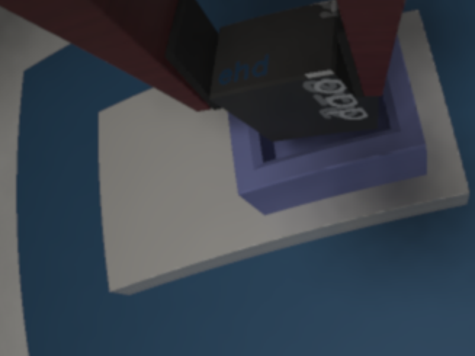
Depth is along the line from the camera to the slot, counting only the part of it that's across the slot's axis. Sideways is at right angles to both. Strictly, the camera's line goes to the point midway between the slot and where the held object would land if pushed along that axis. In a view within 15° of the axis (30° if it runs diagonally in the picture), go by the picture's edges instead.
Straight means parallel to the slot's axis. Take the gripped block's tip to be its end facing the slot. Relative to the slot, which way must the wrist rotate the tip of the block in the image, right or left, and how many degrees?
Left, 10 degrees

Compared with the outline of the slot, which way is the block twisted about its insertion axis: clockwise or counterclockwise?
It's twisted clockwise.

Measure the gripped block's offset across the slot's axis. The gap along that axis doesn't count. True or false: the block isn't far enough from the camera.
True

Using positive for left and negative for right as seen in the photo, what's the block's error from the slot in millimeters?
-1.8 mm

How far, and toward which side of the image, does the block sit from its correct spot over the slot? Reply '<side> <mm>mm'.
right 1.8mm
